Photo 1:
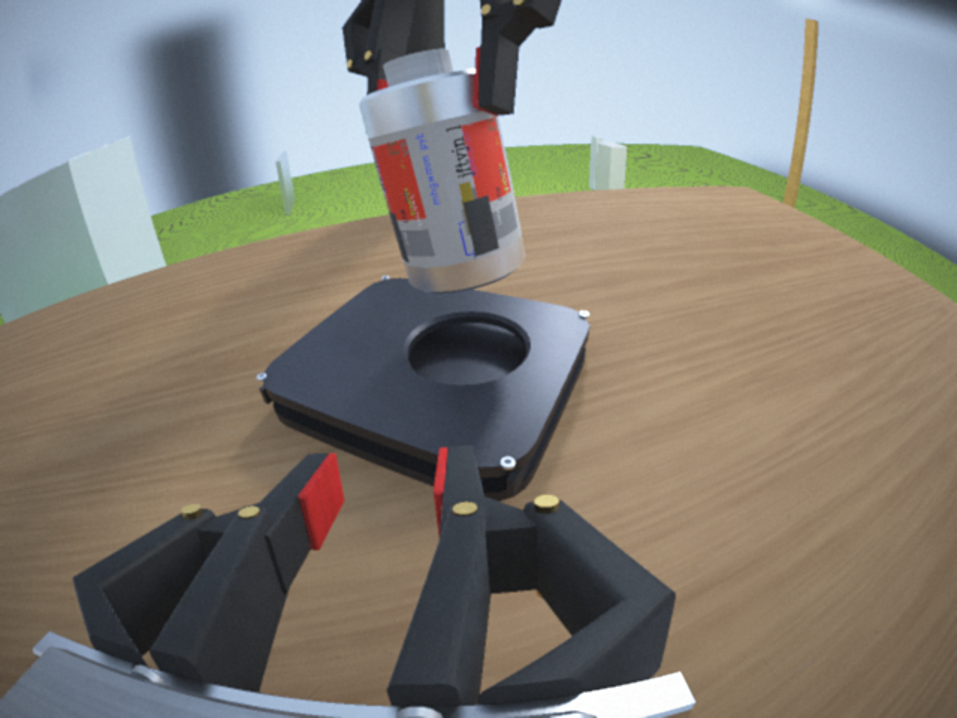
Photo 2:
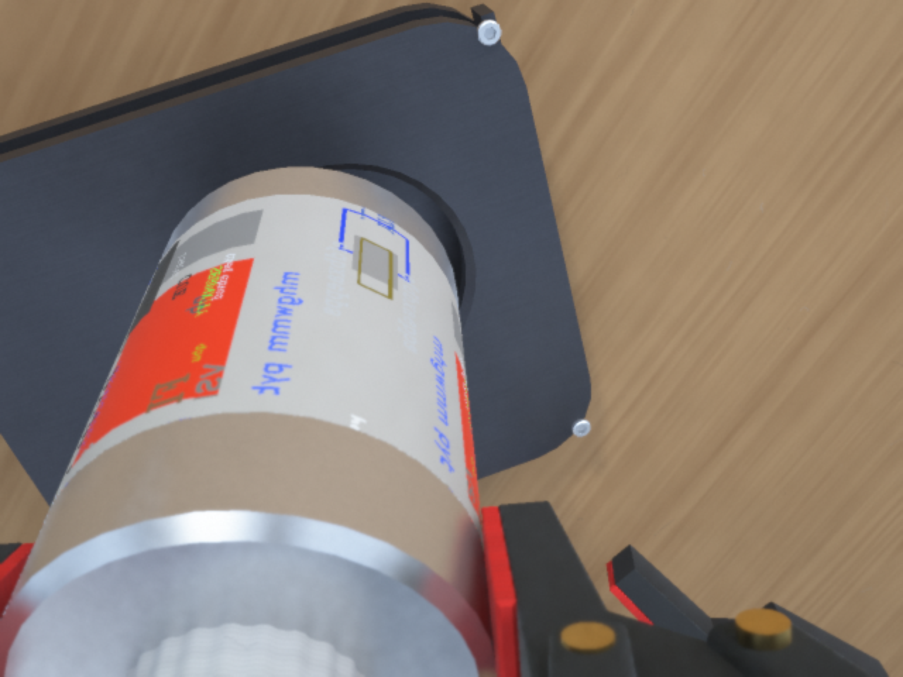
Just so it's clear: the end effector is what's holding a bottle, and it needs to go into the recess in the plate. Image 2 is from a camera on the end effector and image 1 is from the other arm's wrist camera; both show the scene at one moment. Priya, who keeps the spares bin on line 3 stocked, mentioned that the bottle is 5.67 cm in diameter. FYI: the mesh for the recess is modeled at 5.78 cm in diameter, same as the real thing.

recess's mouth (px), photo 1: x=466, y=343
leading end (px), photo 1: x=467, y=268
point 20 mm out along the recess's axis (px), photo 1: x=464, y=307
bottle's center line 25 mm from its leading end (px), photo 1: x=455, y=219
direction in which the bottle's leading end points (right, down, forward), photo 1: [0.21, 0.83, 0.52]
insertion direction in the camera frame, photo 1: [0.04, 0.81, 0.59]
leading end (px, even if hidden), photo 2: x=310, y=299
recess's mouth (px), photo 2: x=347, y=291
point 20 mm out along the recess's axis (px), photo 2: x=358, y=333
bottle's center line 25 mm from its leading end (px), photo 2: x=299, y=374
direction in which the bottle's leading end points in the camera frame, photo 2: [-0.05, -0.54, 0.84]
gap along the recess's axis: 31.1 mm
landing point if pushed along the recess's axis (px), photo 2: x=297, y=235
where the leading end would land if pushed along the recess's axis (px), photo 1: x=470, y=323
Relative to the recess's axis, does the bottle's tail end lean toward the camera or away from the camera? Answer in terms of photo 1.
away
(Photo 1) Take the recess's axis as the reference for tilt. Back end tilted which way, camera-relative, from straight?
Away from the camera.
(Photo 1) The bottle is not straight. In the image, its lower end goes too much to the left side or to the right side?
right
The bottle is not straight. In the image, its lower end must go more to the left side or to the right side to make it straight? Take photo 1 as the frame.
left
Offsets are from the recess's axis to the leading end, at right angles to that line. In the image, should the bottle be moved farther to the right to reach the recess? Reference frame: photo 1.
No
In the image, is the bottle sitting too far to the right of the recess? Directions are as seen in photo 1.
Yes
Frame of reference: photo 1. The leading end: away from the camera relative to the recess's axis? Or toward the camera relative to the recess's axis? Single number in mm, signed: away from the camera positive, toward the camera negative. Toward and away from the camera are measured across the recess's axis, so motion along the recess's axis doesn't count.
18.0
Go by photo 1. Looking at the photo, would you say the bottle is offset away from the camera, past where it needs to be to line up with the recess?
Yes
